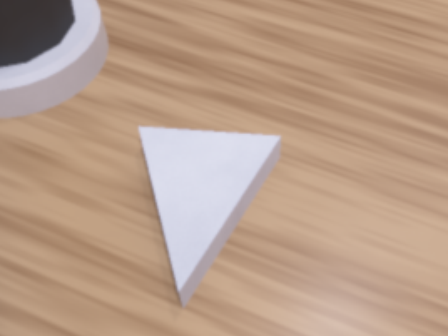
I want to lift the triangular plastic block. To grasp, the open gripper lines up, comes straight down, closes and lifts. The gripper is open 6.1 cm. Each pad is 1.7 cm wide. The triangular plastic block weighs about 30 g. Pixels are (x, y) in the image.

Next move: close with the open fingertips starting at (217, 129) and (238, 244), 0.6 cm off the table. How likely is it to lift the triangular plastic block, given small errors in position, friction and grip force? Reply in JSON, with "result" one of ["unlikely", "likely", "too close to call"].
{"result": "too close to call"}
